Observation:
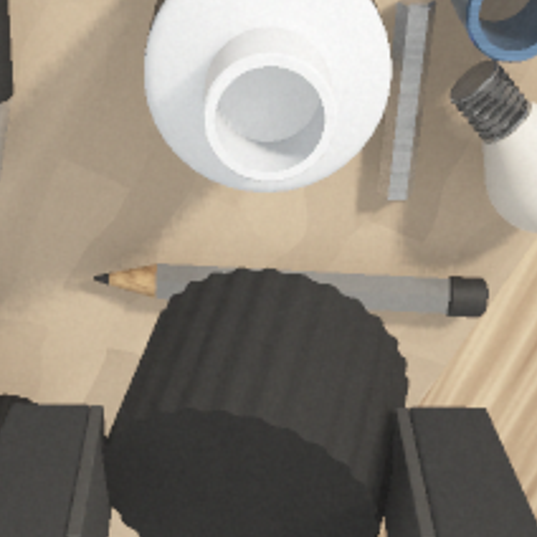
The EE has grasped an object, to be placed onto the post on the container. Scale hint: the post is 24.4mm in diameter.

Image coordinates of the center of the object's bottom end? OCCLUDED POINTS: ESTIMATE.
(279, 366)
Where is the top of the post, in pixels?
(269, 120)
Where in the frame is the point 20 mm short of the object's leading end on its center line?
(238, 499)
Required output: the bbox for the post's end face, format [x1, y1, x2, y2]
[205, 56, 334, 180]
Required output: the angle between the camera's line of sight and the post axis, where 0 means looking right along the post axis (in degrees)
21°
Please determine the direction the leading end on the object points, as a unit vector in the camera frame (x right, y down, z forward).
[0.24, -0.73, 0.64]
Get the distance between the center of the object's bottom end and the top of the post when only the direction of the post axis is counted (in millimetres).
80.6 mm
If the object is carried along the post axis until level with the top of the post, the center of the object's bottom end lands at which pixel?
(266, 116)
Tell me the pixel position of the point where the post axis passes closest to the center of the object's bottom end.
(284, 372)
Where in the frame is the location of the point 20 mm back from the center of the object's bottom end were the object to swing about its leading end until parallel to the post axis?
(284, 473)
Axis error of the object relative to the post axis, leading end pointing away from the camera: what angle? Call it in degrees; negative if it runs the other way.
-12
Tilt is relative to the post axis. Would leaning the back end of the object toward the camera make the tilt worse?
No
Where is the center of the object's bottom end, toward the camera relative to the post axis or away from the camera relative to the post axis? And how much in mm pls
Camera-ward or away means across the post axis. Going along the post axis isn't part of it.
toward, 0.8 mm
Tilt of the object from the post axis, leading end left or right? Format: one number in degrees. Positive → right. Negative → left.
15
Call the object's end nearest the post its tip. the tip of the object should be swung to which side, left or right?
left
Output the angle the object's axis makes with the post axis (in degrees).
19°
